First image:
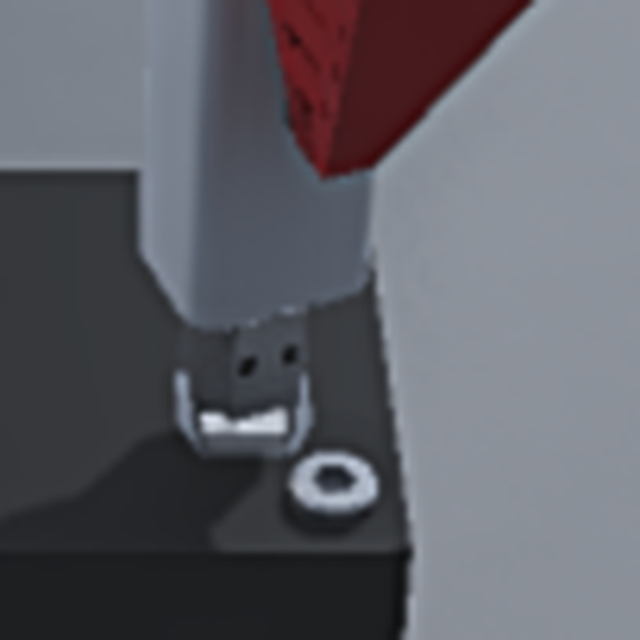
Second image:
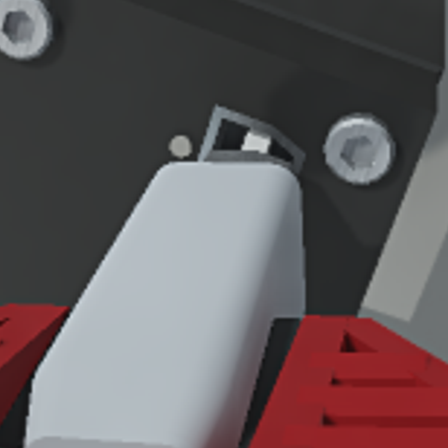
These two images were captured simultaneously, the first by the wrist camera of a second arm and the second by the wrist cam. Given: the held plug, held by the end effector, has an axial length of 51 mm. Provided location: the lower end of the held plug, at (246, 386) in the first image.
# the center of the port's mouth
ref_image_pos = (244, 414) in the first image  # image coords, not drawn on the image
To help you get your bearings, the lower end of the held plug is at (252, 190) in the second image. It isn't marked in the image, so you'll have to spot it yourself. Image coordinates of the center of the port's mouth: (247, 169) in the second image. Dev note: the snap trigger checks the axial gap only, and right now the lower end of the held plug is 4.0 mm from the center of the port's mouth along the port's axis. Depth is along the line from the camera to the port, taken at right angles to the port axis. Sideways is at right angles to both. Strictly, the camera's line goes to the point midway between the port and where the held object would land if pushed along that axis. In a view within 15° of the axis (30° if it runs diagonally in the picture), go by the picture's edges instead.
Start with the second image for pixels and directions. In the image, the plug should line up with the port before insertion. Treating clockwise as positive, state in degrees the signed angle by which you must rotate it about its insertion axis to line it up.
+20°
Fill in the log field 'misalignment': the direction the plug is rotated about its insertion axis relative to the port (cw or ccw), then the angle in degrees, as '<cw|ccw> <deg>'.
ccw 20
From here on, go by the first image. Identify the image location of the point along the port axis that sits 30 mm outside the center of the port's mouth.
(260, 109)
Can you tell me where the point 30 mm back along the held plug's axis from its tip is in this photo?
(263, 76)
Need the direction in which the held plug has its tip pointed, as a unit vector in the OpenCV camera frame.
[-0.01, 0.81, 0.58]
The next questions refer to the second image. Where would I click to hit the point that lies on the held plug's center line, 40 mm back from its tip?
(159, 427)
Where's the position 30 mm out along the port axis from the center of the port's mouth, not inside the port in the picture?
(183, 316)
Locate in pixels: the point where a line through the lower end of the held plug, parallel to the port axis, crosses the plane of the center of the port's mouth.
(258, 174)
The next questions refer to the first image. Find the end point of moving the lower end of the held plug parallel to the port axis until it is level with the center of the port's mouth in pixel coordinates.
(244, 425)
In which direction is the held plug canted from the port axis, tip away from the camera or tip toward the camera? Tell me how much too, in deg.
0°
